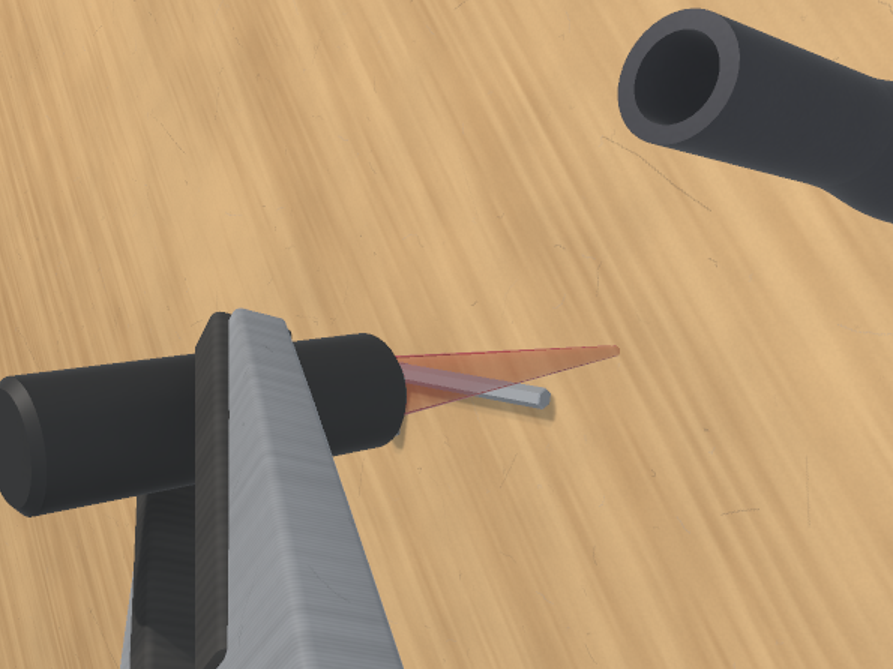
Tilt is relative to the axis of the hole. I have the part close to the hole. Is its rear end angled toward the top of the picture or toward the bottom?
Bottom
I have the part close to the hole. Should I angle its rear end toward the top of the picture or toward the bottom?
Top
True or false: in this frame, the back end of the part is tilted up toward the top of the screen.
False
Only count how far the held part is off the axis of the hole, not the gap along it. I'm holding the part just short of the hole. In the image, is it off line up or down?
down
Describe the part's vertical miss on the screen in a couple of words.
Too far down
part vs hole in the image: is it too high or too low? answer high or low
low
